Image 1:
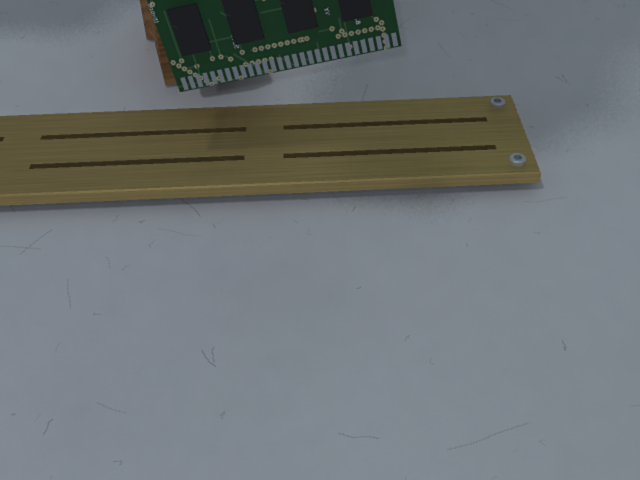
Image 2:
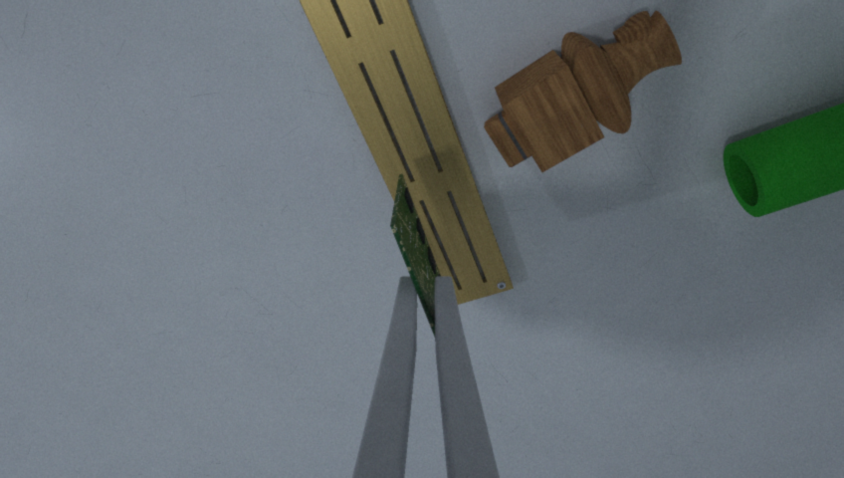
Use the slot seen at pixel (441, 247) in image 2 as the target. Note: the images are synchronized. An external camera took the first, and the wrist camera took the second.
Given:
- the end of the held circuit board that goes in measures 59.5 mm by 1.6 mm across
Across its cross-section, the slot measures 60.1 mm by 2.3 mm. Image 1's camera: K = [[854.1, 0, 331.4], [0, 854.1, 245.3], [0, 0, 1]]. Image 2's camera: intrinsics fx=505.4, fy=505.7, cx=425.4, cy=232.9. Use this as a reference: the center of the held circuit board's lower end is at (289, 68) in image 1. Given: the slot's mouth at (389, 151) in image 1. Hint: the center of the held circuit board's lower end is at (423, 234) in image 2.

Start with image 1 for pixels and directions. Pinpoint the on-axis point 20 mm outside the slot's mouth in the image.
(391, 89)

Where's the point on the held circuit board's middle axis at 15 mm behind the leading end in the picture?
(274, 14)

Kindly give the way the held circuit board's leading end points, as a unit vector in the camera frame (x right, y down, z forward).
[0.22, 0.78, 0.58]

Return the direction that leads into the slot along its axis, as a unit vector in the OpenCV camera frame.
[0.02, 0.75, 0.66]

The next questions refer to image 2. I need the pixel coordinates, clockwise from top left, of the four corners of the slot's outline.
(419, 201), (423, 200), (462, 288), (458, 289)

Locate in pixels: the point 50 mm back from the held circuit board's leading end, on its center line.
(424, 282)

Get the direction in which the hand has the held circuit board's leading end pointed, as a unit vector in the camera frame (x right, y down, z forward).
[-0.01, -0.34, 0.94]

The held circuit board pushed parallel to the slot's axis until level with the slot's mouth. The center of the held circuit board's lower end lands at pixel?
(424, 205)

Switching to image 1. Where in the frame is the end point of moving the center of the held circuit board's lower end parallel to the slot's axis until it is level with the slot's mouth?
(294, 154)

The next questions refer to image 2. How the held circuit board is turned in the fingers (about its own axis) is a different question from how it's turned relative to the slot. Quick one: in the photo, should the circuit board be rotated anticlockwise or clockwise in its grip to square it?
It should be rotated clockwise in its grip.

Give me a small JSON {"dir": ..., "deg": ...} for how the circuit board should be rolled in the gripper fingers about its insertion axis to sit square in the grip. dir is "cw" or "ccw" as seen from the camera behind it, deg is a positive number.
{"dir": "cw", "deg": 19}

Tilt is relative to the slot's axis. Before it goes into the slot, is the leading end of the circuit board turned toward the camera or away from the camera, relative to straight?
away

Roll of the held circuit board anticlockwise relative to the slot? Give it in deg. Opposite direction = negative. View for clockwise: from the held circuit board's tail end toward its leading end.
-2

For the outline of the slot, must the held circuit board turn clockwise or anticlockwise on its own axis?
Anticlockwise

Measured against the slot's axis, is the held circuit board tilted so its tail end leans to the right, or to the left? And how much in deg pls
Right, 1°

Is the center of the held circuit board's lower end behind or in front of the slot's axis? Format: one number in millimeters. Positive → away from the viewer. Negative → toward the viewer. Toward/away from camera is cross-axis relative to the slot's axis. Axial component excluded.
-25

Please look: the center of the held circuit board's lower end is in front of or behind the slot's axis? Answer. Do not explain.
In front

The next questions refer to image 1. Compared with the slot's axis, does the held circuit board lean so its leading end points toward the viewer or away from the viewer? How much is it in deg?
Toward, 5°
